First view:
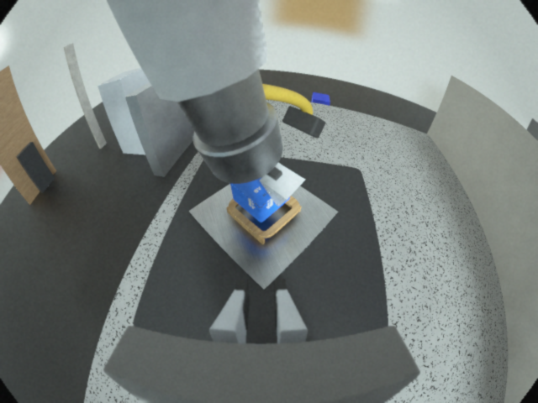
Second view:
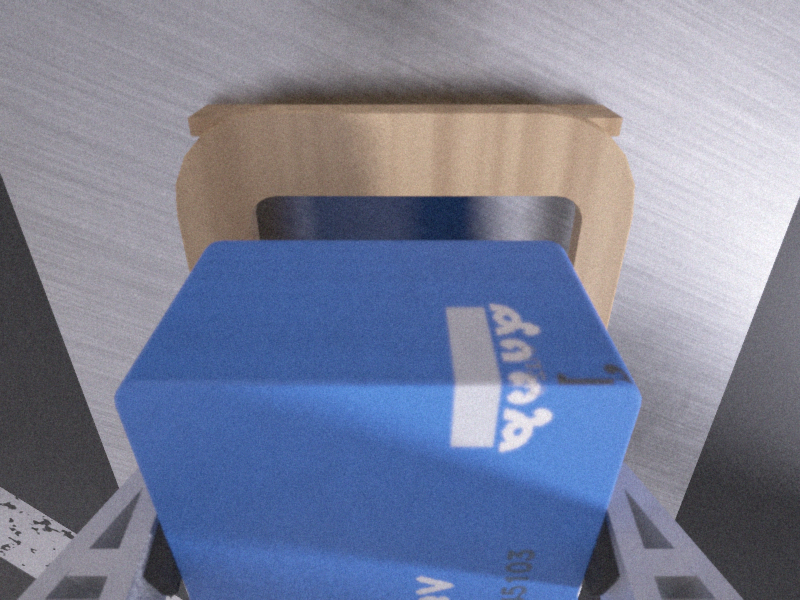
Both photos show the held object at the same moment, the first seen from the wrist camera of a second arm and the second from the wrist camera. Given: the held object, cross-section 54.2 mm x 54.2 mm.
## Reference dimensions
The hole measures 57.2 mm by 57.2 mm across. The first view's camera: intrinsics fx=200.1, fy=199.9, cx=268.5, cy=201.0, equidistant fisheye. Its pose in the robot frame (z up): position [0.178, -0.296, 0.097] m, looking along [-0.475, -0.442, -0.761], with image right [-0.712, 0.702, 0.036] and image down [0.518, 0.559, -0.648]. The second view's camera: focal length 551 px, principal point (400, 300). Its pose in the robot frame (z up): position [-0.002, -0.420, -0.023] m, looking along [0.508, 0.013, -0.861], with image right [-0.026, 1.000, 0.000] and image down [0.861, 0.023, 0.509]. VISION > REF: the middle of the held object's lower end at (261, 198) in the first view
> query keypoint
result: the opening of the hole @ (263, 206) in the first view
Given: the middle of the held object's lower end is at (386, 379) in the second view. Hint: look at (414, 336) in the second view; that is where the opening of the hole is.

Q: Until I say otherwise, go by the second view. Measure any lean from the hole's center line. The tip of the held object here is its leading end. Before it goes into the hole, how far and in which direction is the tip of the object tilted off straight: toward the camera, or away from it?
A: 3° toward the camera
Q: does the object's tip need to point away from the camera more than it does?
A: yes
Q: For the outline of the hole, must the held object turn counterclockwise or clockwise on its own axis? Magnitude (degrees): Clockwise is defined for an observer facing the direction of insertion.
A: 0°
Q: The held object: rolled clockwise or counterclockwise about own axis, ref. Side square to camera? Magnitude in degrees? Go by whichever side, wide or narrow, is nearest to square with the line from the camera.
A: 2° counterclockwise
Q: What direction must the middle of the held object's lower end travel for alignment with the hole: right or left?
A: right
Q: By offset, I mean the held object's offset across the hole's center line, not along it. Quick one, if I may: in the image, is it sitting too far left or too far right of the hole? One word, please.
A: left
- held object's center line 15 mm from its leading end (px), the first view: (261, 190)
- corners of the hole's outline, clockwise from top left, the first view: (233, 206), (263, 185), (293, 207), (264, 232)
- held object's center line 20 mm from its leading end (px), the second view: (384, 472)
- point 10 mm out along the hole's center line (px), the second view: (415, 368)
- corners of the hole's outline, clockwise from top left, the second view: (246, 196), (586, 196), (542, 443), (283, 443)
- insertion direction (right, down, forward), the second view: [0.00, -0.51, 0.86]
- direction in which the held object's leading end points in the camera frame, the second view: [0.00, -0.55, 0.84]
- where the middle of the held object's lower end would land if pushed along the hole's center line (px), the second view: (388, 336)
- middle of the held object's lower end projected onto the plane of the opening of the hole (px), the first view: (261, 204)
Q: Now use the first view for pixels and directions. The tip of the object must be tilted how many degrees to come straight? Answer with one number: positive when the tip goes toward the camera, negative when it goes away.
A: +2°
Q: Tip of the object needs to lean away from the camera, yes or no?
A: No
